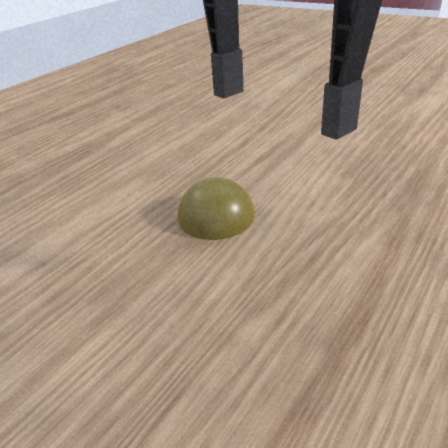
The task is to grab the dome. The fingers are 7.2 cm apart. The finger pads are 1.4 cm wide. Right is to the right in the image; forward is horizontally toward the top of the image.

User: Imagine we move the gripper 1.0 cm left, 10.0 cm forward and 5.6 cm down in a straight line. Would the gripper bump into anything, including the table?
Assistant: No.
